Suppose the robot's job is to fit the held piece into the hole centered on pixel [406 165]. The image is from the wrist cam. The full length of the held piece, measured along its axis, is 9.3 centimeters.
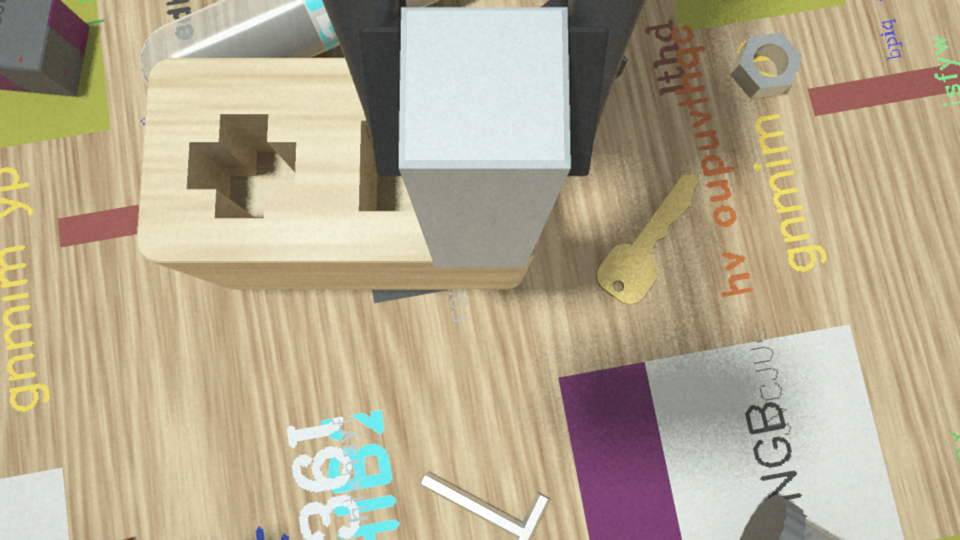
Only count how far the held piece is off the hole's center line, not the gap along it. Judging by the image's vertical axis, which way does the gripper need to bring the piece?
Up

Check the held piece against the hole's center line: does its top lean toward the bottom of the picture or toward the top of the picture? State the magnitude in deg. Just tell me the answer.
0°

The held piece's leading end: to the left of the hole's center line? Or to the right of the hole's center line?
Right

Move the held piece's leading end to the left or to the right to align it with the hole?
Left
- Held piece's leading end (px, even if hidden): (480, 223)
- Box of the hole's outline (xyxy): [358, 120, 453, 211]
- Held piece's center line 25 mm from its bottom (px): (480, 201)
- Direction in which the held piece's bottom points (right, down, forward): [0.00, 0.16, 0.99]
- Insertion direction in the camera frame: [0.00, 0.15, 0.99]
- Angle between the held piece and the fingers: 34°
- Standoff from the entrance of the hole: 9.8 mm
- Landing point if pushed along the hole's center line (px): (479, 231)
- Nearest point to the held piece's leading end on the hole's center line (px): (403, 155)
